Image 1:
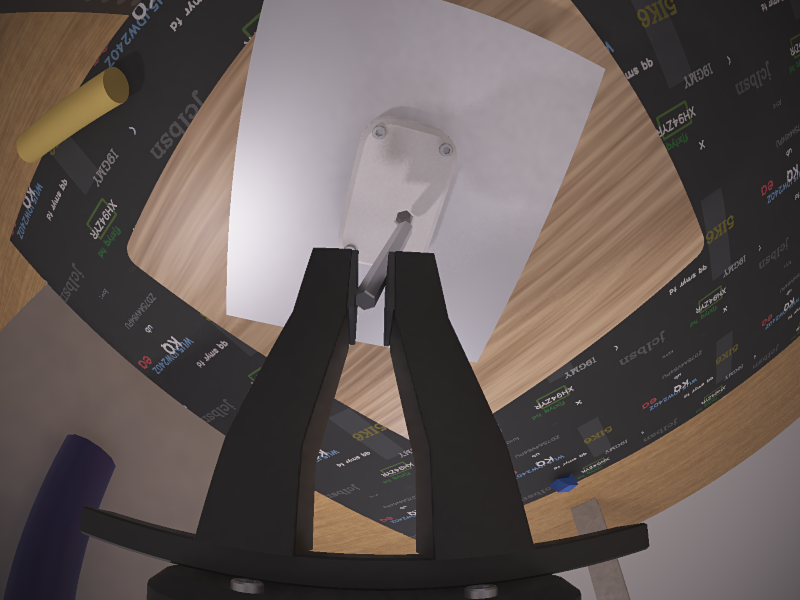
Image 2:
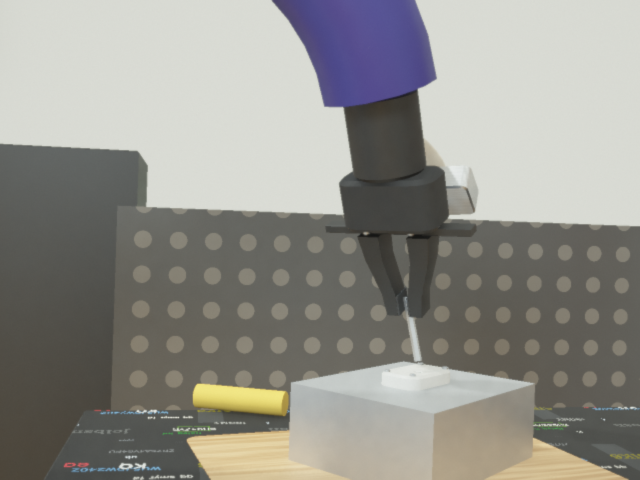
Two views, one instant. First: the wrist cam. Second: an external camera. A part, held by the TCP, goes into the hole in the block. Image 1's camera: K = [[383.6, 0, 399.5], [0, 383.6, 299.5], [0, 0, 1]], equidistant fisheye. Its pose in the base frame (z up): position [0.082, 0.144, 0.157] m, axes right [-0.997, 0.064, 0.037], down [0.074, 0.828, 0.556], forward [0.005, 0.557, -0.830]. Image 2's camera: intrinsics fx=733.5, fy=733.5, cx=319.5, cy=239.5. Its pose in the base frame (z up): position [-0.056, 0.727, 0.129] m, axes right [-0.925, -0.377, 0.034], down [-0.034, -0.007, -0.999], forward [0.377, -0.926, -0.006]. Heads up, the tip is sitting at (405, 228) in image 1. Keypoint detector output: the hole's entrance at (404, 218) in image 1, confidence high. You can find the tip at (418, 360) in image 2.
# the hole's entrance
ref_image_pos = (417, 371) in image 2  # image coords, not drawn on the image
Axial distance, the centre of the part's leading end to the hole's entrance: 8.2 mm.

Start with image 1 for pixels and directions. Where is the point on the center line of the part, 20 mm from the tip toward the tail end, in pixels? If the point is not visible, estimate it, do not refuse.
(392, 251)
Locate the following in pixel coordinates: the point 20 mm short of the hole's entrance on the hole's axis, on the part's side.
(407, 243)
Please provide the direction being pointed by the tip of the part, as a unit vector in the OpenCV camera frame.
[0.20, -0.50, 0.84]
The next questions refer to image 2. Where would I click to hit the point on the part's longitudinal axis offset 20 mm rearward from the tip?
(413, 334)
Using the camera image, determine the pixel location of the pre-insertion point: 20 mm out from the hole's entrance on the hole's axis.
(418, 345)
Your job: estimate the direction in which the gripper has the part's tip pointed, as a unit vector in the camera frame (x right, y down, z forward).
[0.16, 0.98, -0.15]
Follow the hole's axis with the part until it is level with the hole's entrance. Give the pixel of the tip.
(417, 371)
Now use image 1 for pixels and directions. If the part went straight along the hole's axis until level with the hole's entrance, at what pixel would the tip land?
(404, 219)
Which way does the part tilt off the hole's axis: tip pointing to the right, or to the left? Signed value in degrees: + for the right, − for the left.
13
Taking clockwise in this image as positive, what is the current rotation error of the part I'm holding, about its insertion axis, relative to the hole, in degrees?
-11°
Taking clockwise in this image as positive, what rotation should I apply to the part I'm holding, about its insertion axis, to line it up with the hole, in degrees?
+11°
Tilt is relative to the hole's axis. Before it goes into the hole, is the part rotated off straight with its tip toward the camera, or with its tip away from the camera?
It's rotated with its tip away from the camera.
